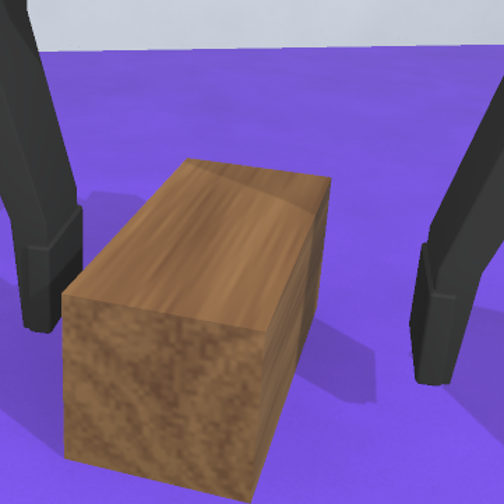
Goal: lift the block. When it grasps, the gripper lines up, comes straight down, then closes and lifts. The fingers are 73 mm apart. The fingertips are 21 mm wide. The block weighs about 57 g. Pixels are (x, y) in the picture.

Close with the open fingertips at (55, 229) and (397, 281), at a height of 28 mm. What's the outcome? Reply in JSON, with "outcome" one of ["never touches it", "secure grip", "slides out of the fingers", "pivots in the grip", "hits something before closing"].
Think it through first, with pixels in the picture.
Way in: clear.
The fingers overlap it by 7 mm from their tips.
Width at the pads: 35 mm
Once gripped, the pads press on it head-on.
Weight: about 57 g
Center of mass: (213, 301), 1 mm horizontally from the middle of where it's gripped
The pads can hold that.
Answer: {"outcome": "secure grip"}
